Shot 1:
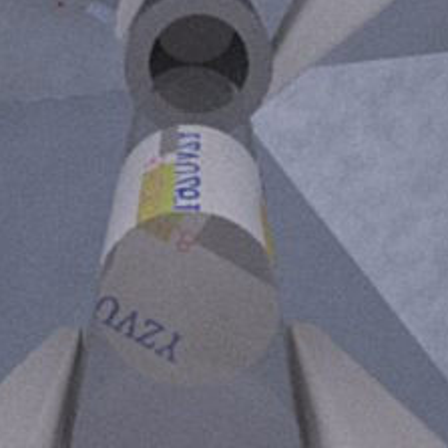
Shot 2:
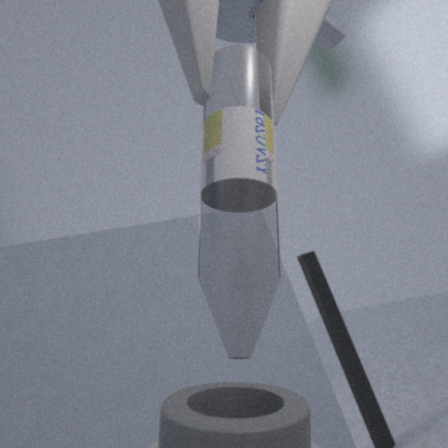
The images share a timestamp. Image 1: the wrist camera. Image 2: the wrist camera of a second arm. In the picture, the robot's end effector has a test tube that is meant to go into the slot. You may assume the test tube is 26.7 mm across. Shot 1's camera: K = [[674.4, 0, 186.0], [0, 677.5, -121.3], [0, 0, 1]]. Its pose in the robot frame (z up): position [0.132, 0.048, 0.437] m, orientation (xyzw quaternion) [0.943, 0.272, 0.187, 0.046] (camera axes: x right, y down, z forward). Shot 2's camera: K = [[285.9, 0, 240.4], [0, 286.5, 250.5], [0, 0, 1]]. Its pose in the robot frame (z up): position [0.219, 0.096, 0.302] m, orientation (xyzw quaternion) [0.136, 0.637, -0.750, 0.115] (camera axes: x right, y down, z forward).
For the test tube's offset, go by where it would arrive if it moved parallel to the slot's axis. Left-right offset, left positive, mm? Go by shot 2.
-1.1 mm
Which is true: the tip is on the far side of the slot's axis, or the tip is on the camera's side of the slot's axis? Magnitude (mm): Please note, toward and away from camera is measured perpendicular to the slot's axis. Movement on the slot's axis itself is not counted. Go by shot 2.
Far side, 2.2 mm
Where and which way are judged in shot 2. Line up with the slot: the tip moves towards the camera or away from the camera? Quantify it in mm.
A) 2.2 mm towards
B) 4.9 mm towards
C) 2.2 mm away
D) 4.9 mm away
A
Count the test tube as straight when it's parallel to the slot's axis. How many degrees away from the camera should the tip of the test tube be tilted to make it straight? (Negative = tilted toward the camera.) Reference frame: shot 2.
4°
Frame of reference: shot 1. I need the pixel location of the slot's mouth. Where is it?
[198, 64]
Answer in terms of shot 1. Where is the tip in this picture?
[192, 81]
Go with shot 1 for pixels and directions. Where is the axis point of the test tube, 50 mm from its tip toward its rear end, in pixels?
[190, 188]
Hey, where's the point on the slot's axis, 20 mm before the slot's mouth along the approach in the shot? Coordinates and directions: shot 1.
[201, 88]
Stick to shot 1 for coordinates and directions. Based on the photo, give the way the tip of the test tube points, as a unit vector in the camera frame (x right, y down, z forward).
[0.02, -0.10, 1.00]
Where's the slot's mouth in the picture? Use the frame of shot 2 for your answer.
[235, 400]
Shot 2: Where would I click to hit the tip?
[239, 358]
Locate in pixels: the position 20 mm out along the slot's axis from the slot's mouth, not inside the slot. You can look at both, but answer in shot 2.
[236, 327]
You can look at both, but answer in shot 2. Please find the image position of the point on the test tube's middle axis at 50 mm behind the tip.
[238, 203]
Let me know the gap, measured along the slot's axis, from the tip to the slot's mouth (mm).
11.0 mm
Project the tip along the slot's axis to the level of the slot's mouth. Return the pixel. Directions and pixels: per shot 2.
[239, 397]
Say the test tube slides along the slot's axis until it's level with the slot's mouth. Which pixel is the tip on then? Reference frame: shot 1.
[191, 68]
